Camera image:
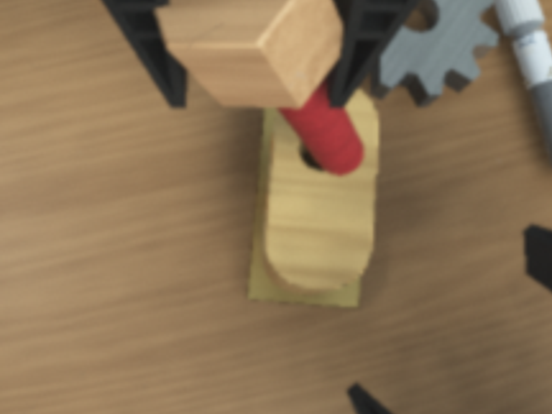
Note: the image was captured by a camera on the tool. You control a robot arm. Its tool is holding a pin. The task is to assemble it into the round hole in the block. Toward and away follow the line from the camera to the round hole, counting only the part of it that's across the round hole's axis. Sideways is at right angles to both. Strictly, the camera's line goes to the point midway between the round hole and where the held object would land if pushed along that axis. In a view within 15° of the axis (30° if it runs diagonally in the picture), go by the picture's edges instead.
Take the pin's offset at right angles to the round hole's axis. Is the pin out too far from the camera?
No
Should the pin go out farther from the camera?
Yes
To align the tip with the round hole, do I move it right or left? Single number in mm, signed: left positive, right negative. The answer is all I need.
+4.5
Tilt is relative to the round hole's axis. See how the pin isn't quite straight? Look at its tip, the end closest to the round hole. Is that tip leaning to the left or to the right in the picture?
Right
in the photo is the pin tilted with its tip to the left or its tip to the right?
right
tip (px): (340, 152)
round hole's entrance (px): (320, 148)
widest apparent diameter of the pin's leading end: 48 px
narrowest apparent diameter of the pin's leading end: 45 px
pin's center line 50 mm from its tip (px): (278, 54)
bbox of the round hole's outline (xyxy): [298, 126, 343, 170]
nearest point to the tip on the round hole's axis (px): (328, 130)
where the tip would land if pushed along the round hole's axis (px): (331, 168)
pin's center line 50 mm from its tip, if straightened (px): (386, 71)
